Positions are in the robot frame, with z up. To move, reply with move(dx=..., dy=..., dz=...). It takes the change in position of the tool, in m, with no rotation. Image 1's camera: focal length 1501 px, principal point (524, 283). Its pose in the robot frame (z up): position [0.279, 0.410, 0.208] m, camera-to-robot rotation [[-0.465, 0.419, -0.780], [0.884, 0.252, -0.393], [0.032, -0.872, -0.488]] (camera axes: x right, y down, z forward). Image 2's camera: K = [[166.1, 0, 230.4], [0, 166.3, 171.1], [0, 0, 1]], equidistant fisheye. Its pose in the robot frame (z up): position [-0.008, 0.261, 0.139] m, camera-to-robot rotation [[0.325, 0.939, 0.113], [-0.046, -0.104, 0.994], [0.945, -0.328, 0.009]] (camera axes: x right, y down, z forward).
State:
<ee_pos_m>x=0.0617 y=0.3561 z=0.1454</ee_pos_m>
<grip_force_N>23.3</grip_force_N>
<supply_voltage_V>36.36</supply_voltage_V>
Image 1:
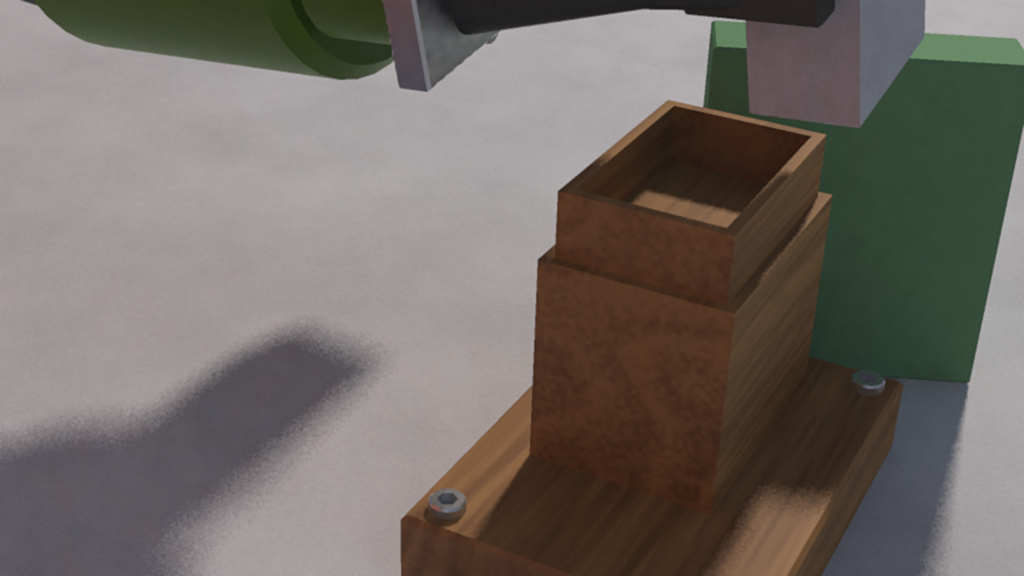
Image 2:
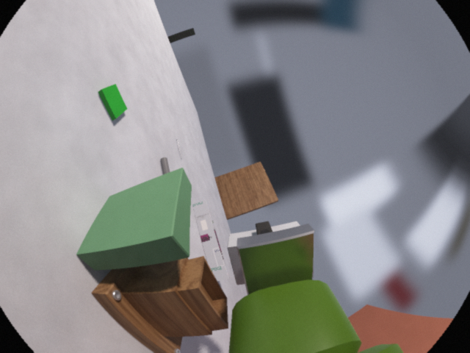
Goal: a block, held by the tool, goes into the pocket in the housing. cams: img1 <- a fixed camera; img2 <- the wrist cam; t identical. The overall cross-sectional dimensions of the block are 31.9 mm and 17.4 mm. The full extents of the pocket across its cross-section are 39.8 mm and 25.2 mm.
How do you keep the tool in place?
move(dx=0.0000, dy=0.0000, dz=0.0000)
